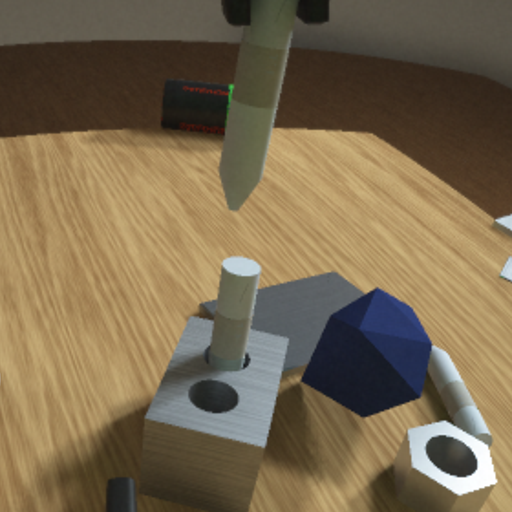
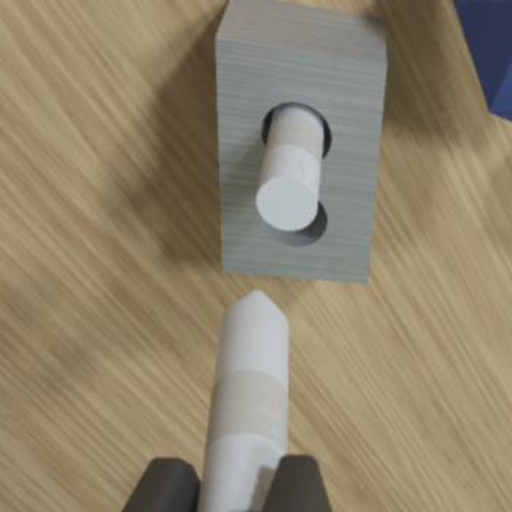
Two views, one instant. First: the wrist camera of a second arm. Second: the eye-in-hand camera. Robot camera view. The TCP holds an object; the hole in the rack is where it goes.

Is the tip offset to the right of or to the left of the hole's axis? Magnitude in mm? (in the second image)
Left, 4.2 mm
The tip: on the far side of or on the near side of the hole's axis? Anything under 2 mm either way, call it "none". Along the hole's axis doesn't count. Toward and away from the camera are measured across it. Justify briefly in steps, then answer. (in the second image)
The second image: tip at [256, 296], hole at [294, 218]
The first image: tip at [233, 208], hole at [213, 395]
Let g be the gap along the axis, d the offset away from the second image's camera, and s the offset to the right in the second image
s ≈ -4.2 mm
In the second image it looks 12.4 mm out along the axis: 0.47 g + 0.88 d + 0.02 s = 12.4
In the first image it looks 41.2 mm out along the axis: 0.77 g - 0.63 d - 0.13 s = 41.2
Solving: g = 44.8 mm, d = -9.8 mm
Answer: Near side
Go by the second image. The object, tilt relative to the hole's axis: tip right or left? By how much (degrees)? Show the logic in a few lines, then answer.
Tip at [256, 296]
30 mm back along its center line: [248, 423]
If it were straight, that would be at [235, 425]
The difference has a component of 12.7 px right
At about 8.47 px/mm, that's 12.7 / 8.47 = 1.5 mm
Its back end leans asin(1.5 / 30) = 3° that way, so its tip points left
Answer: Left, 3°
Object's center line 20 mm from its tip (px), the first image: [250, 123]
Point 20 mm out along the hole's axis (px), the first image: [224, 328]
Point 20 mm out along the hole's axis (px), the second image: [287, 271]
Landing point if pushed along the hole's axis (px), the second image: [278, 167]
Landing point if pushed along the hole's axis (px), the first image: [209, 369]
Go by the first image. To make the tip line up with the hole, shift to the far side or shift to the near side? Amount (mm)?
Near side, 10.4 mm
